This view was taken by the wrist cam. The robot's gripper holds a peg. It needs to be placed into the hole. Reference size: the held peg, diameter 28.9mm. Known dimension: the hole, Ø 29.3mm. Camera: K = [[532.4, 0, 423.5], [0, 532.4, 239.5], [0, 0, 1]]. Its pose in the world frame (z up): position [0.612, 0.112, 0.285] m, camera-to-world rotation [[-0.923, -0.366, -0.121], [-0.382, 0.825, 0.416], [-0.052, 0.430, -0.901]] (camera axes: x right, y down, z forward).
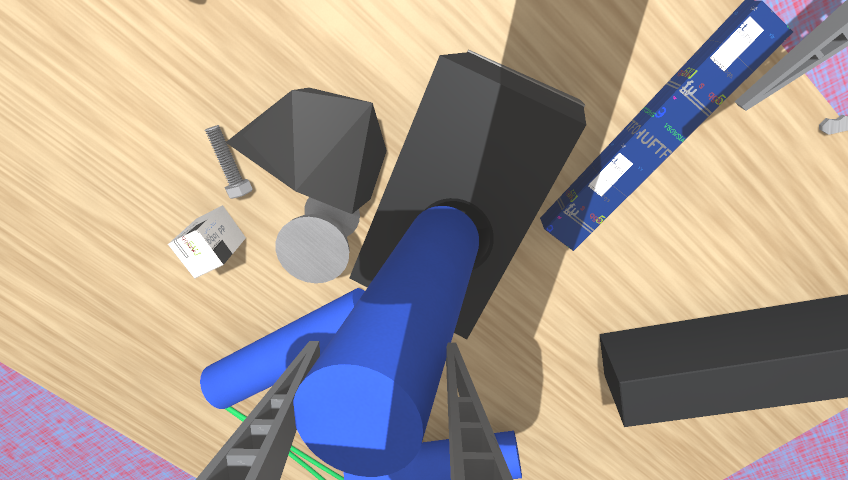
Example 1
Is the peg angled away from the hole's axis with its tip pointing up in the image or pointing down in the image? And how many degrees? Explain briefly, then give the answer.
Tip at [443, 239]
50 mm back along its center line: [418, 293]
If it were straight, that would be at [409, 292]
The difference has a component of 0.1 px up in the image
At about 2.81 px/mm, that's 0.1 / 2.81 = 0.0 mm
Its back end leans asin(0.0 / 50) = 0° that way
So: 0 degrees
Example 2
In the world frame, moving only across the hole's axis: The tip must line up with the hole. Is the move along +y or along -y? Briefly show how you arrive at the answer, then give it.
Move right ≈ 3.7 mm, along [-0.90, -0.39, 0.20]
Move down in the image ≈ -0.9 mm, along [-0.38, 0.92, 0.09]
y: 3.7 × -0.39 + -0.9 × 0.92 = -2.3 mm
So: -y
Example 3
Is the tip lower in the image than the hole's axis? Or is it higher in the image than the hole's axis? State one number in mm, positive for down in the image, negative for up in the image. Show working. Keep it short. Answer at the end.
Tip at [443, 239], hole at [454, 236]
Gap along the axis ≈ 2.4 mm
Pushed straight in, it lands at [445, 237]
Its miss has a component of 2.1 px down in the image
Scale that way ≈ 2.29 px/mm
Offset = 2.1 / 2.29 = 0.9 mm
So: 0.9
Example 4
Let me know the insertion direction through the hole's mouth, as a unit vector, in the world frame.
[-0.22, 0.00, -0.98]
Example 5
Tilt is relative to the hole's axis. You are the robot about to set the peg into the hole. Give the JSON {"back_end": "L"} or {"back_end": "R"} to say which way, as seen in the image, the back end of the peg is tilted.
{"back_end": "R"}
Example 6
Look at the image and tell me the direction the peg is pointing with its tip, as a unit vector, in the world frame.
[-0.17, 0.02, -0.99]
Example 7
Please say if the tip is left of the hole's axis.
yes
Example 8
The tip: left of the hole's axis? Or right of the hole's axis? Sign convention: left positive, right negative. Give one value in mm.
3.7
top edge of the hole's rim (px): [454, 202]
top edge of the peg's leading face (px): [444, 206]
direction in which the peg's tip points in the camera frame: [0.20, -0.34, 0.92]
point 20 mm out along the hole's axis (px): [443, 254]
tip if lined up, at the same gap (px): [452, 238]
